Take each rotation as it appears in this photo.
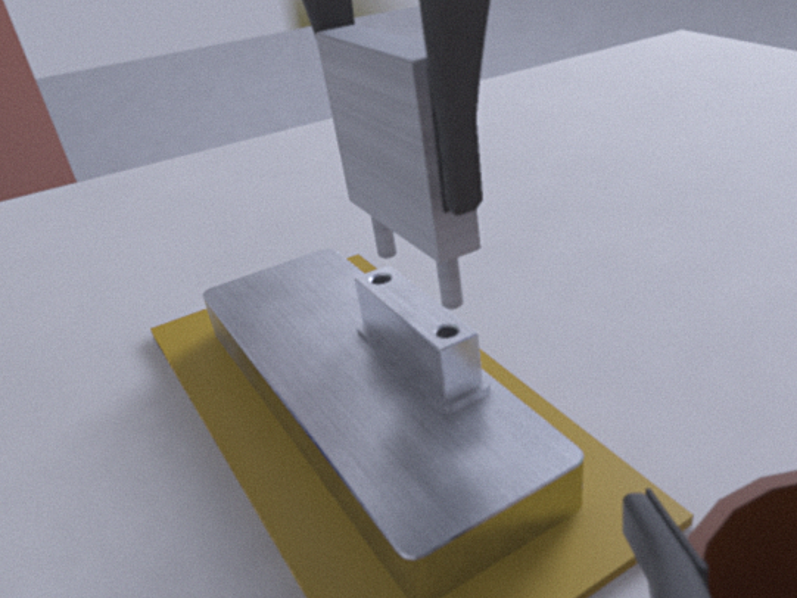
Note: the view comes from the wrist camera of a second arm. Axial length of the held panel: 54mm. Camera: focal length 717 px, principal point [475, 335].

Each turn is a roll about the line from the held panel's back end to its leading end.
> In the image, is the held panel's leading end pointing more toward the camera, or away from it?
Away
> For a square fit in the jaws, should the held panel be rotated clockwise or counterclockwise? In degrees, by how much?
0 deg
